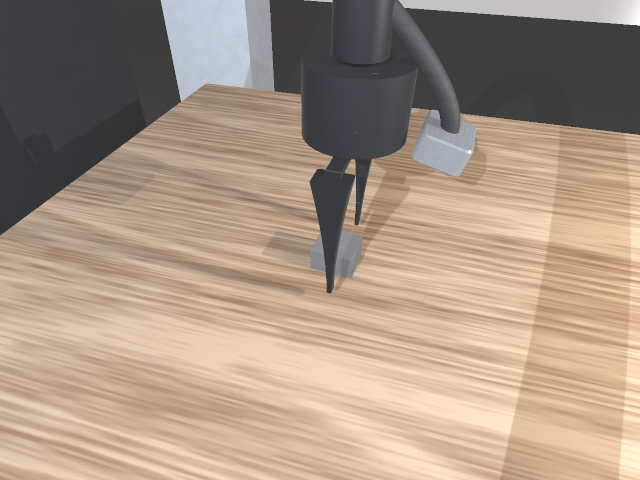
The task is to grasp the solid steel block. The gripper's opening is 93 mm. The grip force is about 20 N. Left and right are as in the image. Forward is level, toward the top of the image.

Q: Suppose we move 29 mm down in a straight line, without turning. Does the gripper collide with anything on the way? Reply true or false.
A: true
